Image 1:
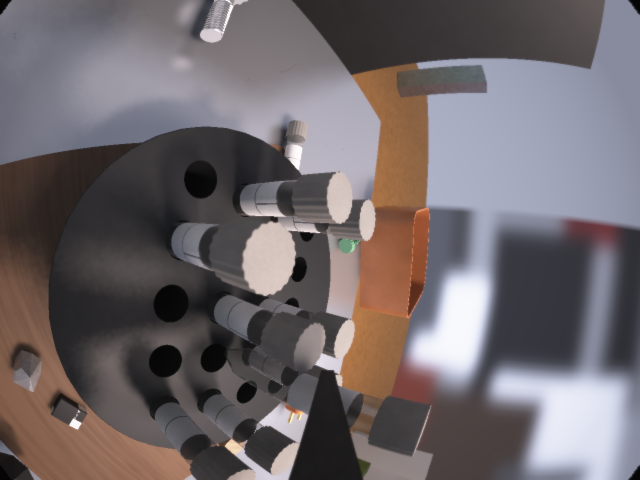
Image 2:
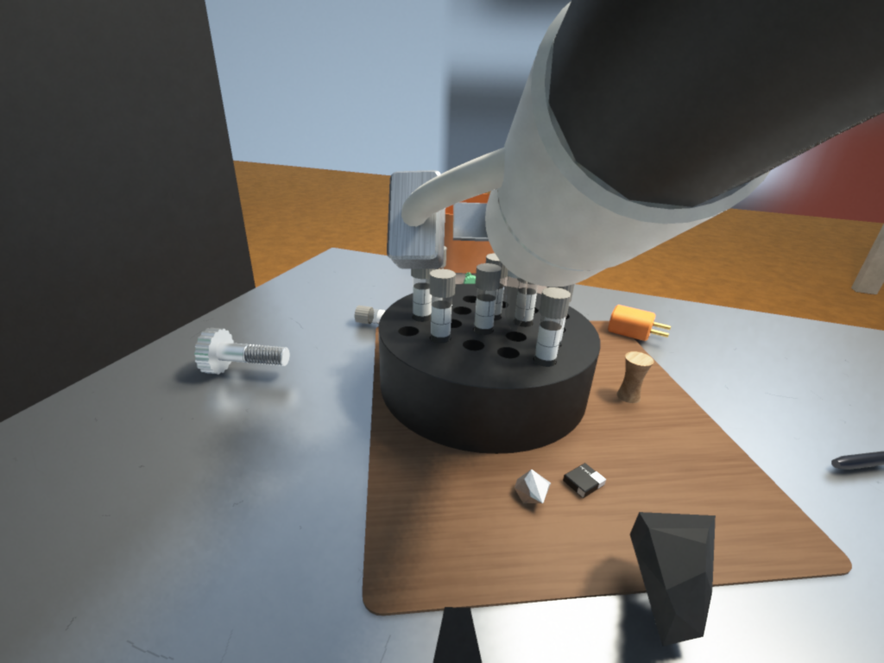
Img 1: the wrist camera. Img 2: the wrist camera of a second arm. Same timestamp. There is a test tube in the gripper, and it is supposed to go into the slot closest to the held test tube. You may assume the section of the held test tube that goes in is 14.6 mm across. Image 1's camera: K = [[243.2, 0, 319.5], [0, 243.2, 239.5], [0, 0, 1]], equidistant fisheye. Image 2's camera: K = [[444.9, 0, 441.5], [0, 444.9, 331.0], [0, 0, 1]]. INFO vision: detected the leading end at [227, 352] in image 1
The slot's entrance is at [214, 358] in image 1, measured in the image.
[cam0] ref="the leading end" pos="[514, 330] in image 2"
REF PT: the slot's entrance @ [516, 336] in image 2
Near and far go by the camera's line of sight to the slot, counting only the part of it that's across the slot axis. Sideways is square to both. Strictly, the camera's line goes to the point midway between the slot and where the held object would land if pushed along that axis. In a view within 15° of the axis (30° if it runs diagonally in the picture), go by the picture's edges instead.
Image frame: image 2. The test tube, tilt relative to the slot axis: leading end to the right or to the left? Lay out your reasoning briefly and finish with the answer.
Leading end at [514, 330]
30 mm back along its center line: [516, 294]
If it were straight, that would be at [518, 294]
The difference has a component of 2.1 px to the left
At about 1.36 px/mm, that's 2.1 / 1.36 = 1.5 mm
Its tail end leans asin(1.5 / 30) = 3° that way, so its leading end points to the right
=> Right
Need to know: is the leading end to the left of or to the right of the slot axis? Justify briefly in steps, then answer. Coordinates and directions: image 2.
Leading end at [514, 330], slot at [516, 336]
Gap along the axis ≈ 1.5 mm
Pushed straight in, it lands at [513, 332]
Its miss has a component of 2.9 px to the left
Scale that way ≈ 1.31 px/mm
Offset = 2.9 / 1.31 = 2.2 mm
=> Left
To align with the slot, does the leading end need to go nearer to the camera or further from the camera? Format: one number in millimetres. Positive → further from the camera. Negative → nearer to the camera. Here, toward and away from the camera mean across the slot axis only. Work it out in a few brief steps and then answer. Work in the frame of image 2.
Image 2: leading end at [514, 330], slot at [516, 336]
Image 1: leading end at [227, 352], slot at [214, 358]
Let g be the gap along the axis, d the offset away from image 2's camera, and s the offset to the right in image 2
s ≈ -2.2 mm
In image 2 it looks 4.5 mm out along the axis: 0.88 g + 0.47 d = 4.5
In image 1 it looks -6.4 mm across the axis (down is positive): -0.71 d + 0.7 s = -6.4
Solving: g = 1.5 mm, d = 6.8 mm
=> -6.8
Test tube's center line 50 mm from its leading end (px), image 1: [309, 394]
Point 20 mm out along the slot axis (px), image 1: [240, 376]
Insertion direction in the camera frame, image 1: [-0.83, -0.08, 0.55]
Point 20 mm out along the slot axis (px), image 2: [519, 313]
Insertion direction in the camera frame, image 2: [-0.04, 0.88, 0.47]
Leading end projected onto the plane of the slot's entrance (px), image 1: [225, 351]
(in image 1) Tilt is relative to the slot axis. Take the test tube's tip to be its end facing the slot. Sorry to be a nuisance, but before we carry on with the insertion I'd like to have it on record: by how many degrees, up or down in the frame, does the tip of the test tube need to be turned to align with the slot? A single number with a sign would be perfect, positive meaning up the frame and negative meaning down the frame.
+2°
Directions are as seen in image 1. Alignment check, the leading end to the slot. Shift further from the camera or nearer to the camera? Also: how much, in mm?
Nearer, 3.4 mm
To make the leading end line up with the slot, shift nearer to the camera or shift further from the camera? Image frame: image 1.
Nearer
